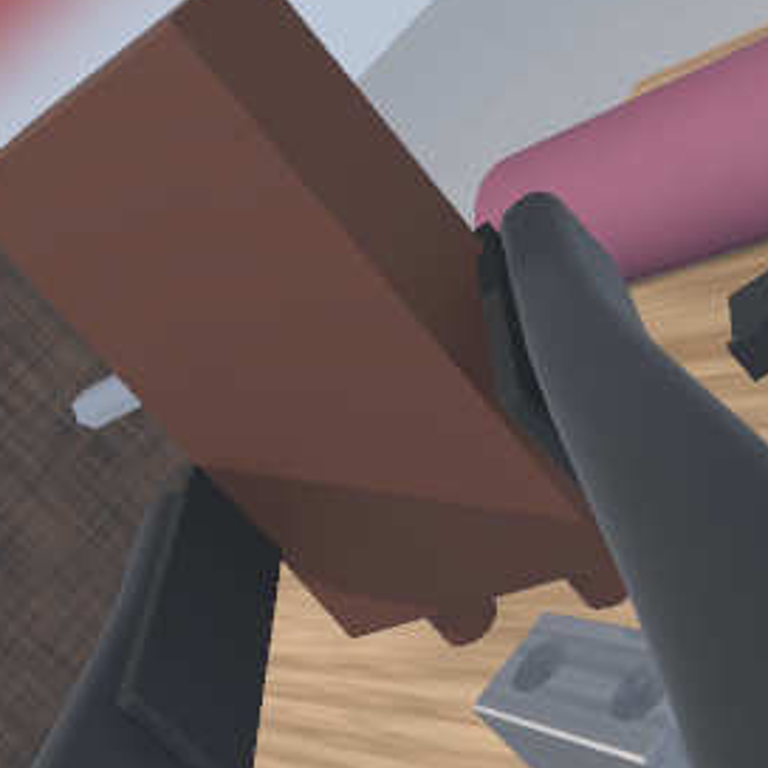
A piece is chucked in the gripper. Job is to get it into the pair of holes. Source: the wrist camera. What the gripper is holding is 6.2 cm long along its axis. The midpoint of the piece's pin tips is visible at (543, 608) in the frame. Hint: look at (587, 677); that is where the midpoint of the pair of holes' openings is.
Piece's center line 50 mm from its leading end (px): (187, 189)
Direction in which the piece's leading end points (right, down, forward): [0.63, 0.75, 0.22]
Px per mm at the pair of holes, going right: 10.8

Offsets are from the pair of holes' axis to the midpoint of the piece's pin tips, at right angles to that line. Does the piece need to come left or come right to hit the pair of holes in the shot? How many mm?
Left, 1.4 mm

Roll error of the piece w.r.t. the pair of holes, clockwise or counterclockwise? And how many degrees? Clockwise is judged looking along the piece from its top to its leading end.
Counterclockwise, 25 degrees

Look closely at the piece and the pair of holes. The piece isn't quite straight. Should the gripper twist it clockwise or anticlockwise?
clockwise

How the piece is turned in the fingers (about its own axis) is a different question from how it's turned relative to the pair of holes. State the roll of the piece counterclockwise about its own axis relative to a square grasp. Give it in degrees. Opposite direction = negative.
-30

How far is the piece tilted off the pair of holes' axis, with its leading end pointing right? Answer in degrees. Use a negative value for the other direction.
-3

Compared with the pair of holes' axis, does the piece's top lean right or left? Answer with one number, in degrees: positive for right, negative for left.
3

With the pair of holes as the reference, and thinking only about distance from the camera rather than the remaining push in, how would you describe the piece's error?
Closer to the camera than the target
